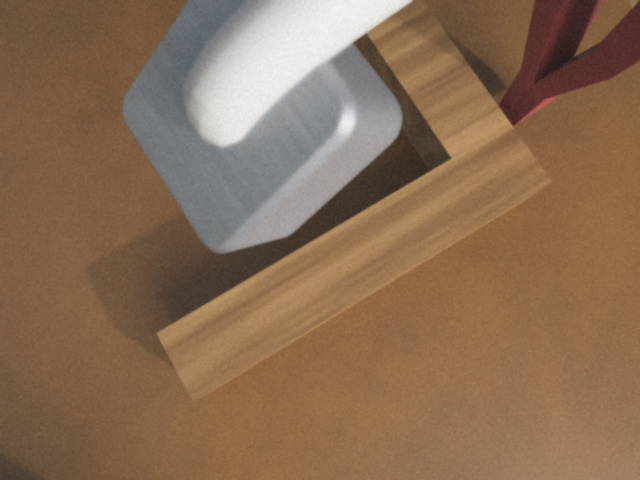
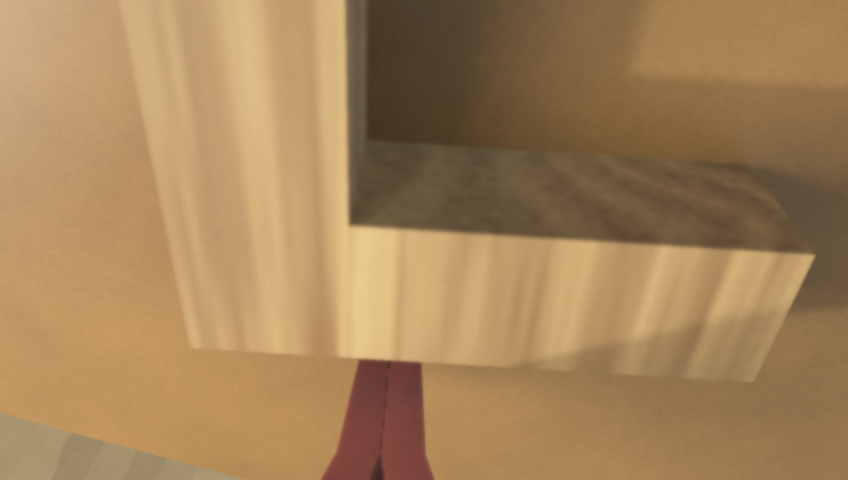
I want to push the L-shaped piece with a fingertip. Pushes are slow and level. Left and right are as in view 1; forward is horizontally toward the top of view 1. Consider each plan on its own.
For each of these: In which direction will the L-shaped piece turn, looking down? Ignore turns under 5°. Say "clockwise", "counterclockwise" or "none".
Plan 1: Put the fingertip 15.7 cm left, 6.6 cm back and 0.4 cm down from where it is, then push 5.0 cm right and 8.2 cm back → counterclockwise
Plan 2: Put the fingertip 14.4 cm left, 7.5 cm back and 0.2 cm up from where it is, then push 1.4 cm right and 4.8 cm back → counterclockwise
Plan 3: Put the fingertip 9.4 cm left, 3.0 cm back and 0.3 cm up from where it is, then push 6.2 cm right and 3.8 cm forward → clockwise
